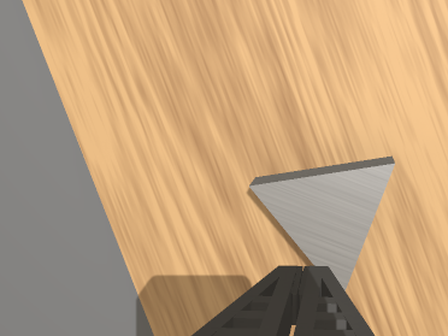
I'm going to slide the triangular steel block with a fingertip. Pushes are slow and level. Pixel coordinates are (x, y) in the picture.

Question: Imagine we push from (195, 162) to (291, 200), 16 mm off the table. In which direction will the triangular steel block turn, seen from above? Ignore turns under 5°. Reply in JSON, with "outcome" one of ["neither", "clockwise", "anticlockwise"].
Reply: {"outcome": "neither"}
